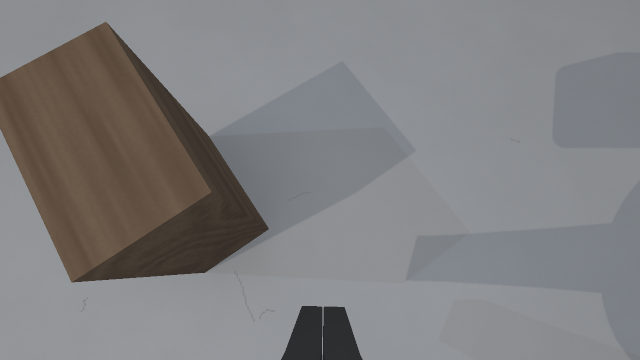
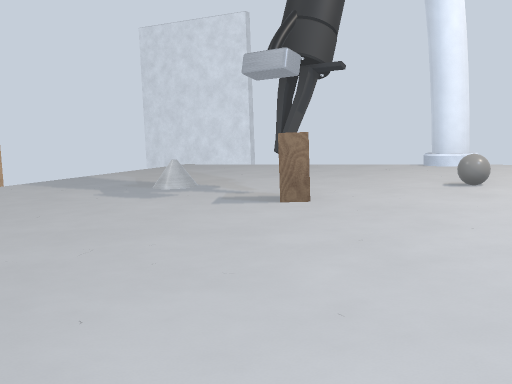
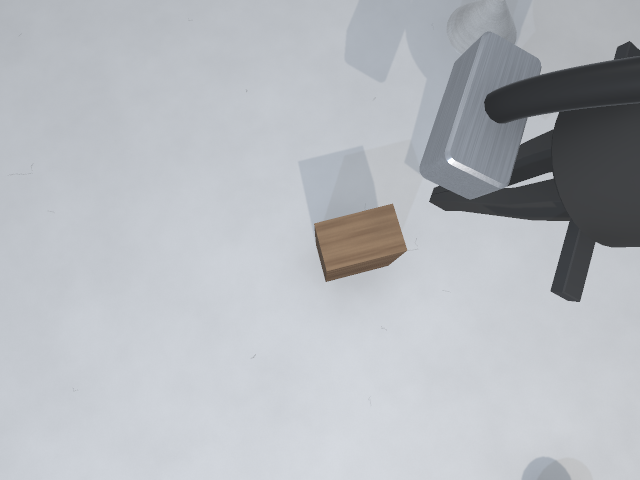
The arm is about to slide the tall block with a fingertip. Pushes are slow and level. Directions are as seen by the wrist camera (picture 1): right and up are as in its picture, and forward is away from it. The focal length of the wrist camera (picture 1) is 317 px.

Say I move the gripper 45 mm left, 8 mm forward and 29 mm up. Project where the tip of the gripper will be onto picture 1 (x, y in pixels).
(157, 215)

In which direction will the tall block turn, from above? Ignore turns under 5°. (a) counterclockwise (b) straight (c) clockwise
c
